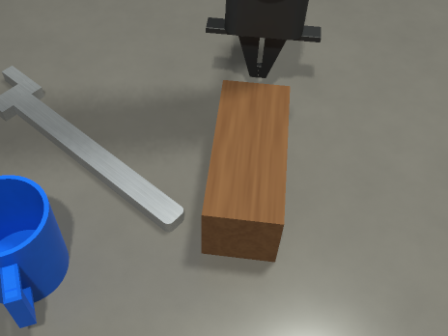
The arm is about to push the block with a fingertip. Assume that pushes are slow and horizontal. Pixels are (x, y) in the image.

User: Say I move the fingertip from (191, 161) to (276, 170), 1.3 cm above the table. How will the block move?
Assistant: It slides, and turns clockwise by about 40° (seen from above).
